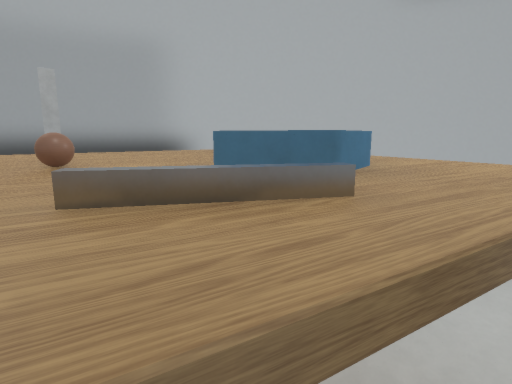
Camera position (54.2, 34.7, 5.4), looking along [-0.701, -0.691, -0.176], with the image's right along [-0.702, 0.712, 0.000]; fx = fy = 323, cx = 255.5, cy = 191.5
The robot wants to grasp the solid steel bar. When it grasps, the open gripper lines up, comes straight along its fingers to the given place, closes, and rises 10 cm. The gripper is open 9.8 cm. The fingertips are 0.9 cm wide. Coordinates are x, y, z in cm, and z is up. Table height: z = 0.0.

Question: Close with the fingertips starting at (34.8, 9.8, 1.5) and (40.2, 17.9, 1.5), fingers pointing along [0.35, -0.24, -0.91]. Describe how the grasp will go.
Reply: It's held firmly, and lifts cleanly.

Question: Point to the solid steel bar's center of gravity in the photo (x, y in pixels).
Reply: (217, 183)
